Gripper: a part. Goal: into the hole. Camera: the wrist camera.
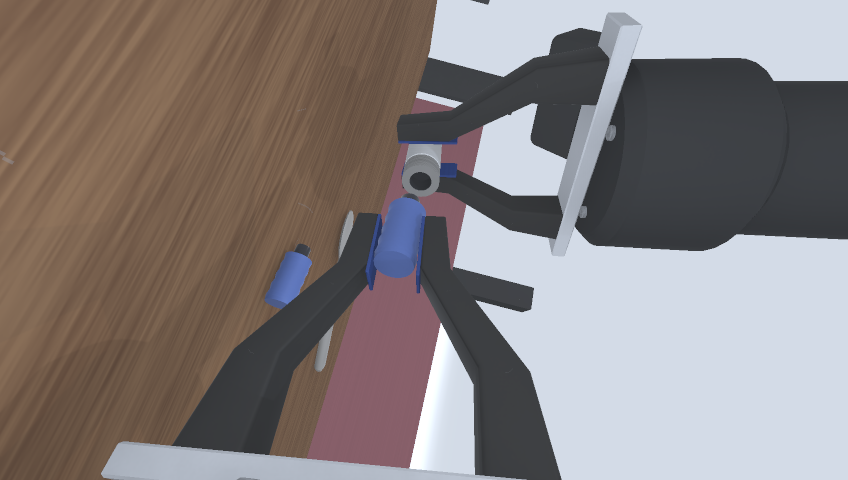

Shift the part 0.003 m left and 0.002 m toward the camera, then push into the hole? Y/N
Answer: No. That move goes the wrong way. Tilt the part's tail end 3° right and 2° toward the camera, pivoting on its tip. Shift the part 0.003 m right and 0.002 m toward the camera. Then guide it straight in.
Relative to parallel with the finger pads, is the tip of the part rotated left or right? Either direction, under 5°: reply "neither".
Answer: neither
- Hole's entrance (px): (420, 181)
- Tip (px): (410, 200)
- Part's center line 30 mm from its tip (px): (394, 262)
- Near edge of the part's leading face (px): (411, 193)
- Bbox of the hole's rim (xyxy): [409, 172, 431, 190]
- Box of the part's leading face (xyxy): [400, 192, 419, 208]
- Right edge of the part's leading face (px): (419, 202)
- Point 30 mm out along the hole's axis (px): (413, 235)
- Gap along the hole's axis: 0.009 m
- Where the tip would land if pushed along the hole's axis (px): (412, 185)
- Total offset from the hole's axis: 0.004 m
